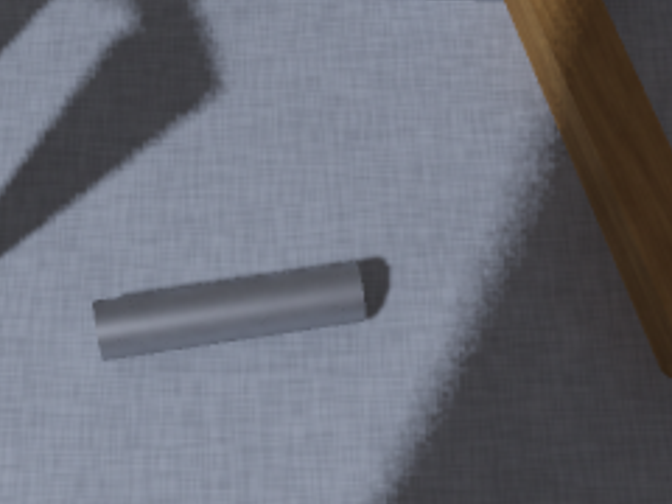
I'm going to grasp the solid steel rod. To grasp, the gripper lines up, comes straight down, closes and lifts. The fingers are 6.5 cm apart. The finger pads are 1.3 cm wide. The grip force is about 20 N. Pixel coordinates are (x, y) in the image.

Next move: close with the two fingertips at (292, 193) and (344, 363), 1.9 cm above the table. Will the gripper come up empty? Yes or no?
Yes
